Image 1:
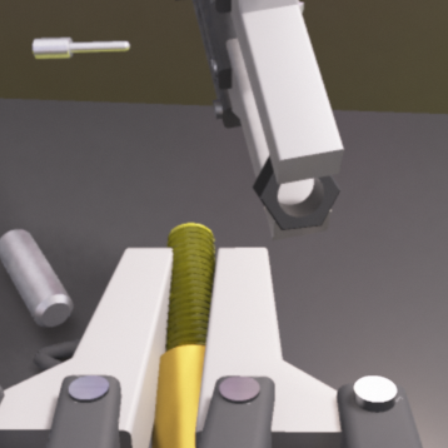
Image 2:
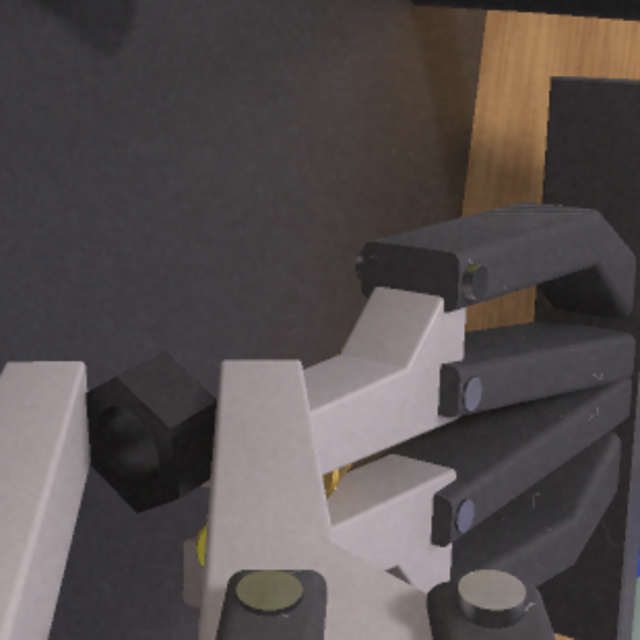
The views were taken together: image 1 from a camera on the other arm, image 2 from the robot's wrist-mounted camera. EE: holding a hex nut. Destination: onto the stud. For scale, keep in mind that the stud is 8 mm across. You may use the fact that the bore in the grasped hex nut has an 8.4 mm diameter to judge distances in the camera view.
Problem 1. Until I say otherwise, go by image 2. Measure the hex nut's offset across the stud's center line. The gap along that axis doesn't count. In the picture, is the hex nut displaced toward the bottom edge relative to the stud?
No

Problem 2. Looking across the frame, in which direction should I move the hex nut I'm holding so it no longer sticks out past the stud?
To the right.

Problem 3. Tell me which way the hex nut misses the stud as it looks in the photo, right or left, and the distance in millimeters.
Left, 2 millimeters

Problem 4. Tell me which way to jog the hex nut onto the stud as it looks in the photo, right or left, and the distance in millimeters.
Right, 2 millimeters

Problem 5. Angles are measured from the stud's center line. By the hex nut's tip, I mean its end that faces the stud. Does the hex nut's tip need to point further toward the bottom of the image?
Yes

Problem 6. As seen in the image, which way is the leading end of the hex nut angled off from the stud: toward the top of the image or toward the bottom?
top

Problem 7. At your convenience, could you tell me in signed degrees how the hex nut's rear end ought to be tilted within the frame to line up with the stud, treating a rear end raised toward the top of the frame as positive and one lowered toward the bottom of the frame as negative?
+9°

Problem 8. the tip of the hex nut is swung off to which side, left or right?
right

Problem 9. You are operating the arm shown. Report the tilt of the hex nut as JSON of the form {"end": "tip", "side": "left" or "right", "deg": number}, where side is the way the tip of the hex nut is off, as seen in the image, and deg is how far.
{"end": "tip", "side": "right", "deg": 23}

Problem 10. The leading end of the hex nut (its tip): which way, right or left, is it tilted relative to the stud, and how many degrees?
Right, 23°
